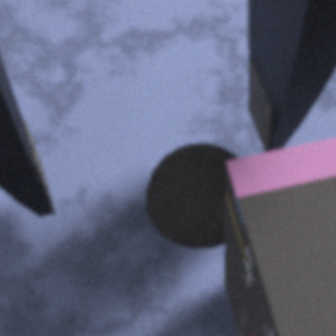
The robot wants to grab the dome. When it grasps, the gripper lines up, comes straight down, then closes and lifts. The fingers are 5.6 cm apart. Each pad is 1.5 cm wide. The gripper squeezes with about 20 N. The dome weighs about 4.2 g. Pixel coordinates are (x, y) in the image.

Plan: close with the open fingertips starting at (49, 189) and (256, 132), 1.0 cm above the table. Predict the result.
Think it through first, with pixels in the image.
Way in: clear.
The fingers overlap it by 0.5 cm from their tips.
They meet a corner or a slope.
That's too steep for friction to hold.
Answer: It slips out of the fingers as they lift.
